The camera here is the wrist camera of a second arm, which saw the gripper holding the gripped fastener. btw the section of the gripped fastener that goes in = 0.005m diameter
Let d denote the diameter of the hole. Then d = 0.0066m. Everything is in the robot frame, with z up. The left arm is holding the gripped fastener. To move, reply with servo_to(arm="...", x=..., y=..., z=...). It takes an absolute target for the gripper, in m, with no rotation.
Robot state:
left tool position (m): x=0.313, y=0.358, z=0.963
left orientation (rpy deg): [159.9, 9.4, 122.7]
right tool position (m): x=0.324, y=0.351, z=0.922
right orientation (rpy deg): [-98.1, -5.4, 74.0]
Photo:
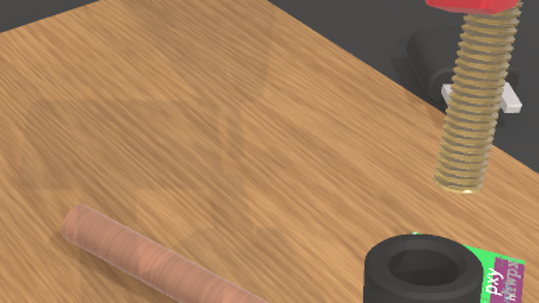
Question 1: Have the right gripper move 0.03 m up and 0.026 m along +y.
servo_to(arm="right", x=0.324, y=0.377, z=0.952)
